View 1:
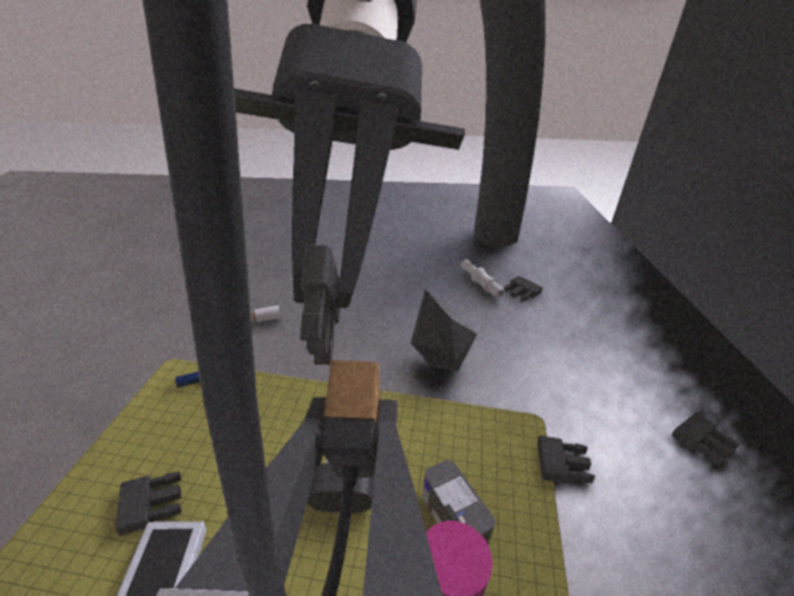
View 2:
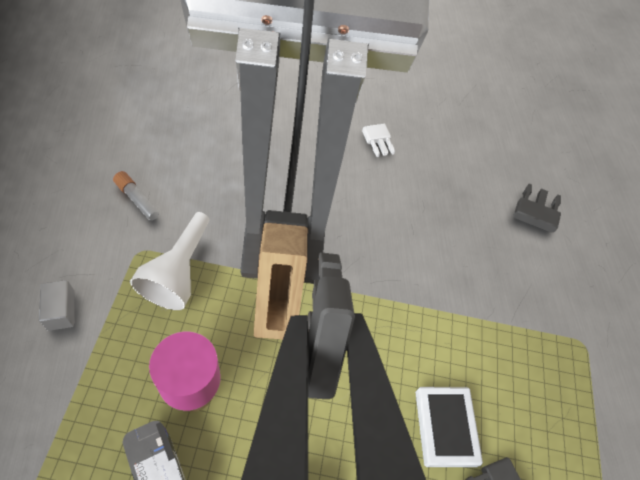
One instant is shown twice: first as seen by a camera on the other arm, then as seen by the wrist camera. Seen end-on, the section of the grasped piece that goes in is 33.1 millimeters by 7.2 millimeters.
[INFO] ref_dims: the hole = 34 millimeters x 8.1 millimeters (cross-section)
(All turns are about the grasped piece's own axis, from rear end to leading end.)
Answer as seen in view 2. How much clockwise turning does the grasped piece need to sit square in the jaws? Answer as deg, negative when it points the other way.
-11.4
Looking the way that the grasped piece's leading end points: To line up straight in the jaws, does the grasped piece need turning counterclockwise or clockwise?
Counterclockwise
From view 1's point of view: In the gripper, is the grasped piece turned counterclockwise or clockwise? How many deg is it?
Counterclockwise, 11.4 degrees
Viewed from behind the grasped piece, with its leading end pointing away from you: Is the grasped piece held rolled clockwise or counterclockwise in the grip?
Clockwise
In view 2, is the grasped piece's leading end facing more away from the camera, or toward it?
Away
